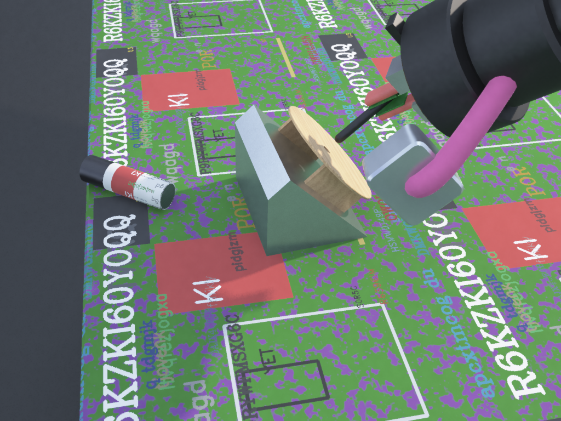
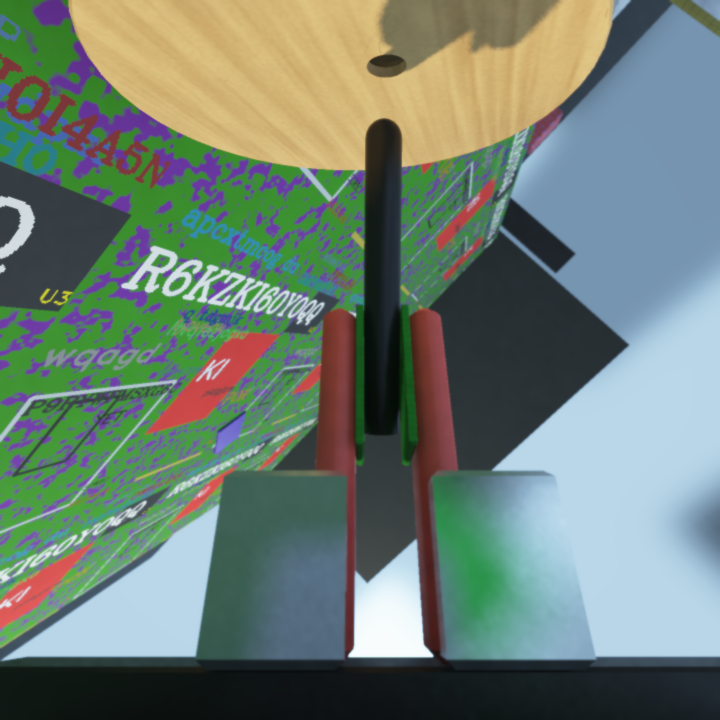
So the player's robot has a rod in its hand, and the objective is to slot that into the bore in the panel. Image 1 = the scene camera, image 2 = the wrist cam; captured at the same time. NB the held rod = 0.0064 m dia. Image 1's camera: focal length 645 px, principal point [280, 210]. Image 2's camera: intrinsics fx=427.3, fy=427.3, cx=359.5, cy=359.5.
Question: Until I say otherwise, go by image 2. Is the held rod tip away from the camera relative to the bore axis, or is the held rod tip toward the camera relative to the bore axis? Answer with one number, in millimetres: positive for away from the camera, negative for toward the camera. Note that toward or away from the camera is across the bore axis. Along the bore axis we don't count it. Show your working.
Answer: Image 2: tip at [383, 120], bore at [386, 66]
Image 1: tip at [335, 141], bore at [326, 149]
Let g be the gap along the axis, d the offset away from image 2's camera, and s the offset to the right in image 2
s ≈ -0.4 mm
In image 2 it looks 7.6 mm out along the axis: 0.88 g + 0.48 d = 7.6
In image 1 it looks -0.1 mm across the axis (down is positive): -0.47 d - 0.88 s = -0.1
Solving: g = 8.1 mm, d = 1.0 mm
=> 1.0
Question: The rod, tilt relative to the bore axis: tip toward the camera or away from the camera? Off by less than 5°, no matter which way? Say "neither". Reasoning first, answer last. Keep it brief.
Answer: Tip at [383, 120]
50 mm back along its center line: [381, 412]
If it were straight, that would be at [382, 409]
The difference has a component of 3.0 px toward the camera
At about 1.21 px/mm, that's 3.0 / 1.21 = 2.5 mm
Its back end leans asin(2.5 / 50) = 3° that way, so its tip points away from the camera
=> neither
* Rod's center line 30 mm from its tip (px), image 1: [369, 112]
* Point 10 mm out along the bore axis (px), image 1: [337, 140]
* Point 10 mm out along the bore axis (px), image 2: [386, 129]
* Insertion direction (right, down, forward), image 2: [0.00, -1.00, -0.10]
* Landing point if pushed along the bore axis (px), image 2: [384, 70]
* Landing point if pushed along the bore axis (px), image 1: [327, 149]
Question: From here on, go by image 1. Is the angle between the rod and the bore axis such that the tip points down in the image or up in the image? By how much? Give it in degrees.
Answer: Up, 2°
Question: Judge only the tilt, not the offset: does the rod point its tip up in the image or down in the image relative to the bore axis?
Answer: Up
